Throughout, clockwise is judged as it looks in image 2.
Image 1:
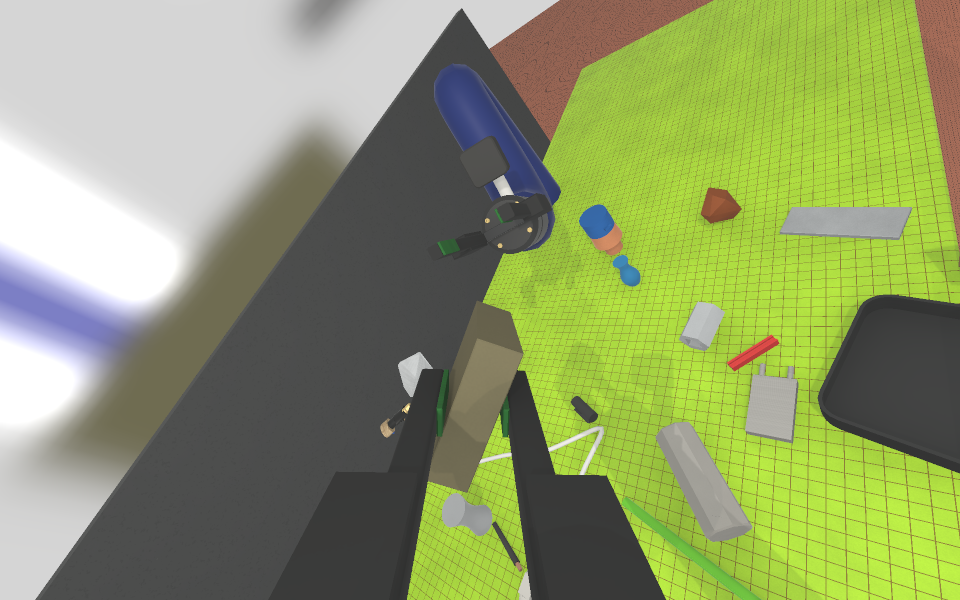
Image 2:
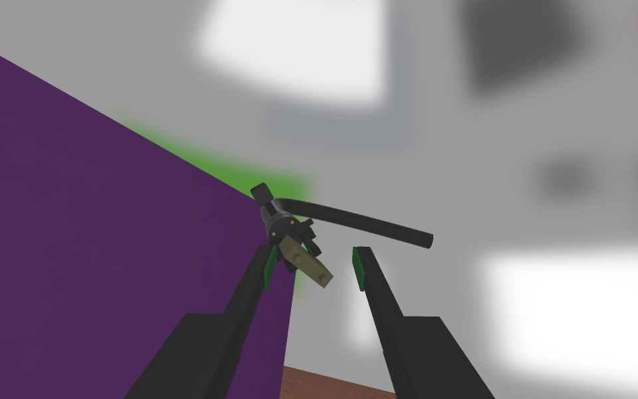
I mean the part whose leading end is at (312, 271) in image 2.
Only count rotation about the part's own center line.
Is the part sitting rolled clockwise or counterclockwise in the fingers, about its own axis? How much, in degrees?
18° counterclockwise

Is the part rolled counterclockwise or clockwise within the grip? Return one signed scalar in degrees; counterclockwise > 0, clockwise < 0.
+18
